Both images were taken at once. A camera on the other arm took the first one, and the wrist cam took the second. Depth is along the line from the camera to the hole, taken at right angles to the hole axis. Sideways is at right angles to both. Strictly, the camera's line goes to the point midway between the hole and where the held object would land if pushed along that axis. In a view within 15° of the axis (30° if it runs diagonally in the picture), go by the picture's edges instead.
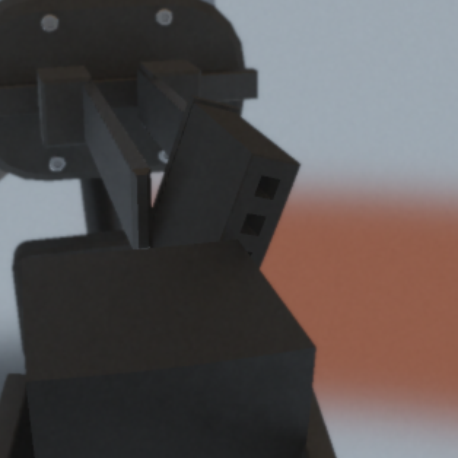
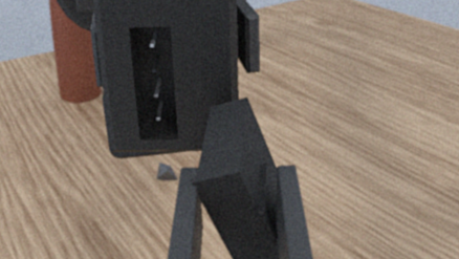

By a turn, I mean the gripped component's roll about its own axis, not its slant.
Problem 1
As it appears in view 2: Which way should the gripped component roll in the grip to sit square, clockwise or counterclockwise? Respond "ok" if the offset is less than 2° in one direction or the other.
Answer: Clockwise

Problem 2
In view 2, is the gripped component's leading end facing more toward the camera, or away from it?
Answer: Away

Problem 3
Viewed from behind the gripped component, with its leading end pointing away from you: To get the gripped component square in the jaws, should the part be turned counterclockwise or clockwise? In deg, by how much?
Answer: Clockwise, 19°

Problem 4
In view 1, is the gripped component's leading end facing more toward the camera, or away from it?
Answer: Toward
